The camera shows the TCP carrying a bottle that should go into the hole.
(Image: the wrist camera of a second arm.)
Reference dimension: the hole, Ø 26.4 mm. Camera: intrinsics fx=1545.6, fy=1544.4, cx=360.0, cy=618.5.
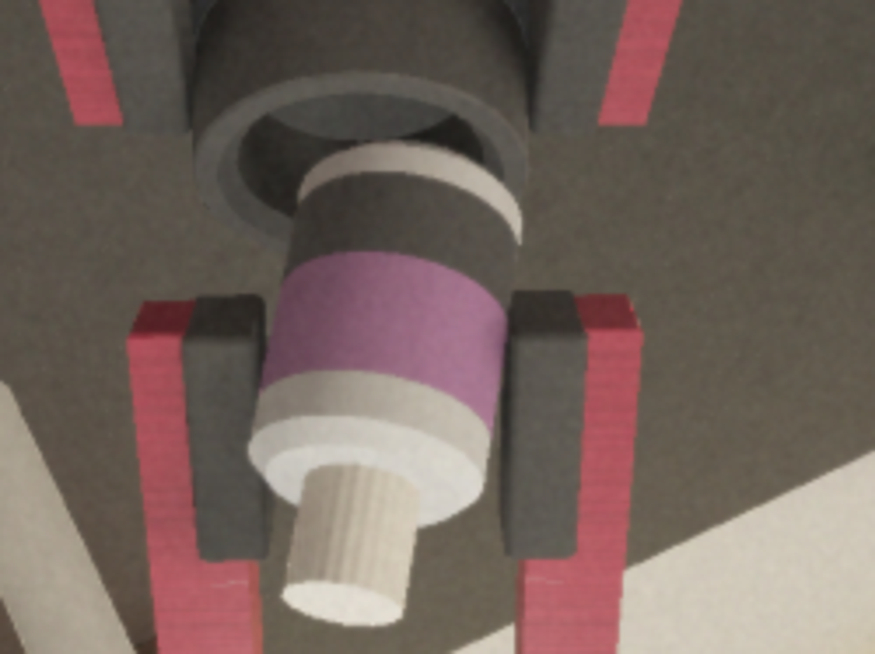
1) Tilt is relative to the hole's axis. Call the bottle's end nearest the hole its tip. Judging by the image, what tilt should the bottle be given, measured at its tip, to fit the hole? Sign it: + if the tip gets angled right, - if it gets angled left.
-9.1°
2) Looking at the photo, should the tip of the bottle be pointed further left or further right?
It should be pointed further left.
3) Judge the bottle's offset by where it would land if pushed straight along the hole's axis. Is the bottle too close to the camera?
Yes.
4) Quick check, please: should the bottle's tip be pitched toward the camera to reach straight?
Yes
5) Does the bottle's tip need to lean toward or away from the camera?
It needs to lean toward the camera.
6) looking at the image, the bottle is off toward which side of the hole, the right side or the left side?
the right side
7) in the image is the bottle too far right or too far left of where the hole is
too far right
